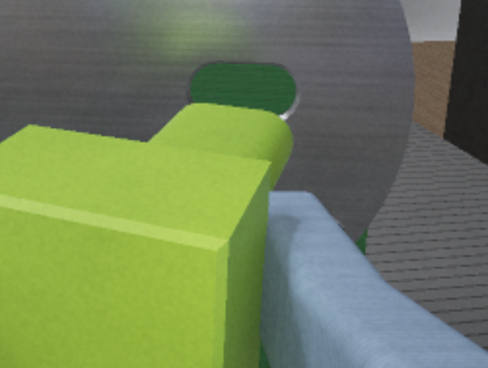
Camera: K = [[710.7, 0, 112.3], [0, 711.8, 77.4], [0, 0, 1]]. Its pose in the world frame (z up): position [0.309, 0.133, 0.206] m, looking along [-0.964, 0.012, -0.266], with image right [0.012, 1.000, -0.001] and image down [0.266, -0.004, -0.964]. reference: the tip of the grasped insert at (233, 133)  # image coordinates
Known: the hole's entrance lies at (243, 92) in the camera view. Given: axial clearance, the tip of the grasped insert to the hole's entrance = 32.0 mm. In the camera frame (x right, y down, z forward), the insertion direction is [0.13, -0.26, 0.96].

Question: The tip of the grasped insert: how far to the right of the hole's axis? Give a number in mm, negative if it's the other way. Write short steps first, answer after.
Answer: Tip at (233, 133), hole at (243, 92)
Gap along the axis ≈ 32.0 mm
Pushed straight in, it lands at (229, 92)
Its miss has a component of 13.7 px left
Scale that way ≈ 3.85 px/mm
Offset = 13.7 / 3.85 = 3.6 mm
Answer: -3.6

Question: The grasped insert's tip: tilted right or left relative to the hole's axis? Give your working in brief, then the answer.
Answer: Tip at (233, 133)
50 mm back along its center line: (155, 238)
If it were straight, that would be at (243, 244)
The difference has a component of 87.7 px left
At about 6.42 px/mm, that's 87.7 / 6.42 = 13.7 mm
Its tail end leans asin(13.7 / 50) = 16° that way, so its tip points right
Answer: Right

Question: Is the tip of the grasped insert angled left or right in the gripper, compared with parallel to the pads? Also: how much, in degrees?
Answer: 23° right

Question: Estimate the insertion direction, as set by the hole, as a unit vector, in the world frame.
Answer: [-0.99, 0.14, 0.00]

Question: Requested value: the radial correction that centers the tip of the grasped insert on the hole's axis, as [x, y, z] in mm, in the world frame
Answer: [0.5, 3.5, 0.2]

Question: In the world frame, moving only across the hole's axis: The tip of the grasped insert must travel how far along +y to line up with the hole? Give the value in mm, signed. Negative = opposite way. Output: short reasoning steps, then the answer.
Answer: Move right ≈ 3.5 mm, along [0.14, 0.98, 0.16]
Move to the far side ≈ 0.4 mm, along [0.02, 0.16, -0.99]
y: 3.5 × 0.98 + 0.4 × 0.16 = 3.5 mm
Answer: 3.5
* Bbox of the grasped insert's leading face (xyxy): [181, 106, 287, 161]
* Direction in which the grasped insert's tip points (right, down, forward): [0.40, -0.26, 0.88]
